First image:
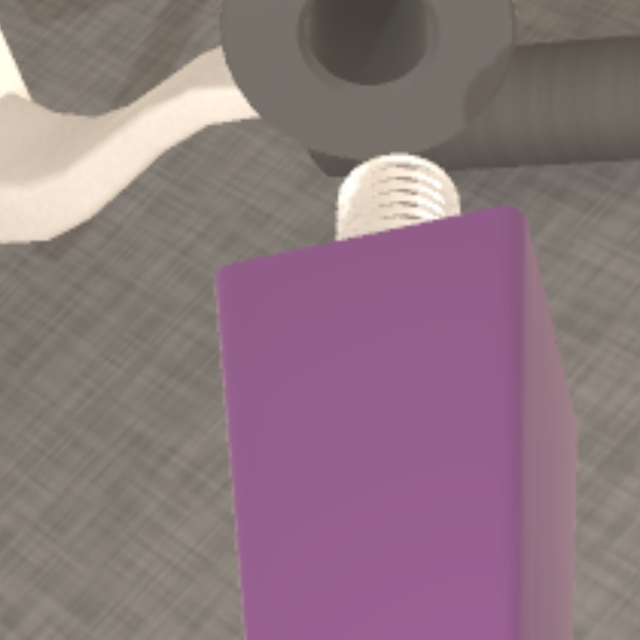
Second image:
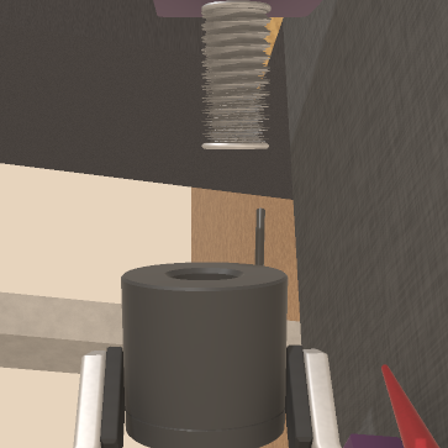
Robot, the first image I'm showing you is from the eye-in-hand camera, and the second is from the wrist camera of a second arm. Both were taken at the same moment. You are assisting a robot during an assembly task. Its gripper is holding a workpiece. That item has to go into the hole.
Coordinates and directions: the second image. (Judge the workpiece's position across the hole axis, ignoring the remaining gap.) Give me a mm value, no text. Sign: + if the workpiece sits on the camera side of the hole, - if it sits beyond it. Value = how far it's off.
-1
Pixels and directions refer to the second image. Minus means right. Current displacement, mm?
-5 mm
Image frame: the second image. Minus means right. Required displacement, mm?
5 mm
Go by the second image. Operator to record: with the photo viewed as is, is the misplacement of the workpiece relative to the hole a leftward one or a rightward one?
Rightward
